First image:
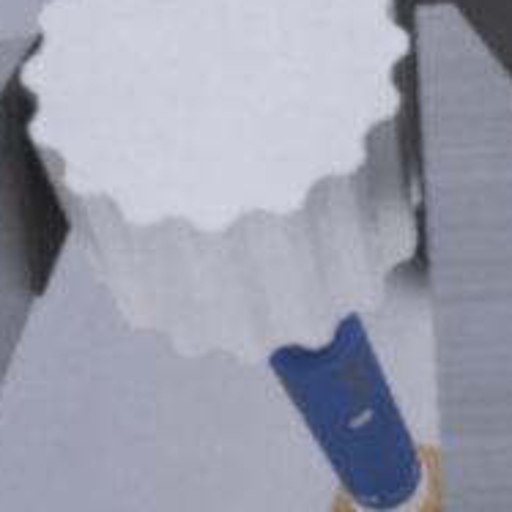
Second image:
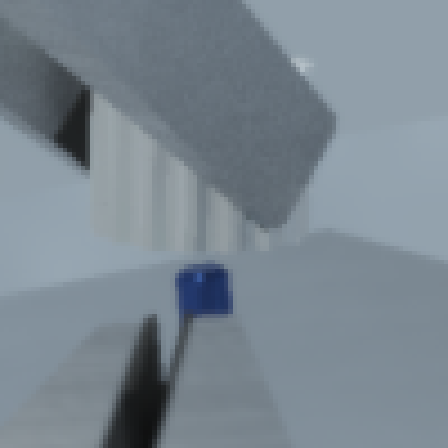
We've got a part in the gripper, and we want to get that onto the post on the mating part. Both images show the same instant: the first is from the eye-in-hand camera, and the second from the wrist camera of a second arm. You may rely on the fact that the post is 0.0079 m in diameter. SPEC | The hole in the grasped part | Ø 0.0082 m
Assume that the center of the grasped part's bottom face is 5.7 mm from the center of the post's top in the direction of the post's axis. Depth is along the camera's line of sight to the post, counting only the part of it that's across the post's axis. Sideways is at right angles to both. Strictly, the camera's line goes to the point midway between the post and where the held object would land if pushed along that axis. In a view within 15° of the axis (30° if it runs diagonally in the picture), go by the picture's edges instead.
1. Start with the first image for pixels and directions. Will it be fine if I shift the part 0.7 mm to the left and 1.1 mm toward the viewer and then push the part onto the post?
Not yet. That move goes the wrong way. Swing the part's upper end 6° to the left and 3° toward the viewer, pivoting on its lower end. Shift the part 0.7 mm to the left and 1.1 mm away from the viewer. Then slide it straight on.
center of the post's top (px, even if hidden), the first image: (252, 221)
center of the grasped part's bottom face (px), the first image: (252, 203)
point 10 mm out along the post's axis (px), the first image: (230, 178)
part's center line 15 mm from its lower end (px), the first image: (229, 115)
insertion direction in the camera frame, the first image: [0.16, 0.52, 0.84]
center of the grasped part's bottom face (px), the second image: (199, 230)
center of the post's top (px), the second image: (201, 267)
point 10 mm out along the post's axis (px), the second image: (194, 198)
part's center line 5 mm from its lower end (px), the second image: (199, 195)
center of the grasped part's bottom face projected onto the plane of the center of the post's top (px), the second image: (203, 269)
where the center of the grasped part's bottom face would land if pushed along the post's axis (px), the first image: (264, 227)

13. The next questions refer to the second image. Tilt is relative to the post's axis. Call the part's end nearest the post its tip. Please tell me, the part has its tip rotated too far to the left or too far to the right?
Too far to the left.
